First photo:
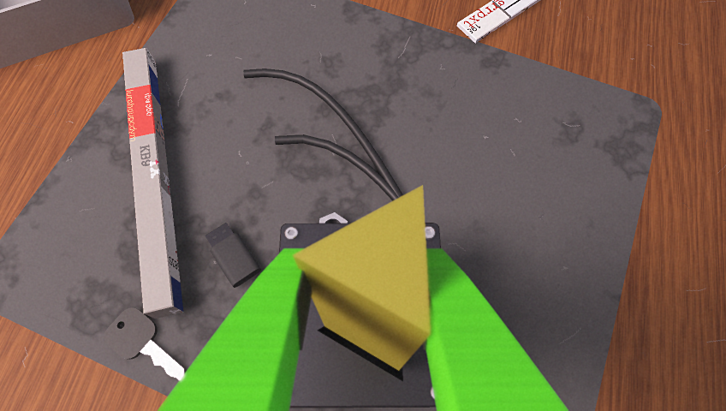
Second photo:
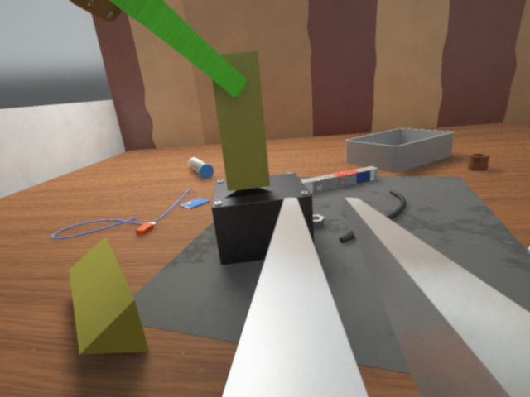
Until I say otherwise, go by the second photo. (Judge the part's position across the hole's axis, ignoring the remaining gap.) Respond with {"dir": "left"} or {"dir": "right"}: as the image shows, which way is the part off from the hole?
{"dir": "right"}

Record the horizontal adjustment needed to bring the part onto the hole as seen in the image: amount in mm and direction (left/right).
0.8 mm left

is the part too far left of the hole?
no
